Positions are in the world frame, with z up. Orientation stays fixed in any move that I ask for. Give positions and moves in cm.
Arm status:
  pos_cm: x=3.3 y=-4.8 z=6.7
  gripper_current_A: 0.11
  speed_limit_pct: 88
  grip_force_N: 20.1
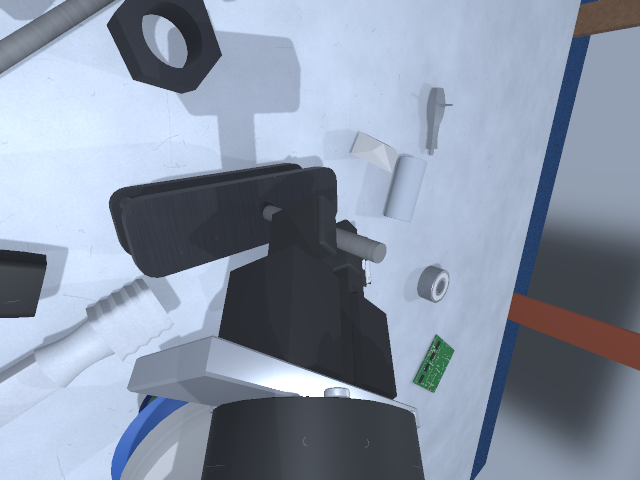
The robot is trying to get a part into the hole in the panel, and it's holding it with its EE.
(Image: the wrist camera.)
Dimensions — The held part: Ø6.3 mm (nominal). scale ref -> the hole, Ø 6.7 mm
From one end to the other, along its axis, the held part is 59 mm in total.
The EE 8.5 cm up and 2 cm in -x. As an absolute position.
x=1.3 y=-4.8 z=15.2
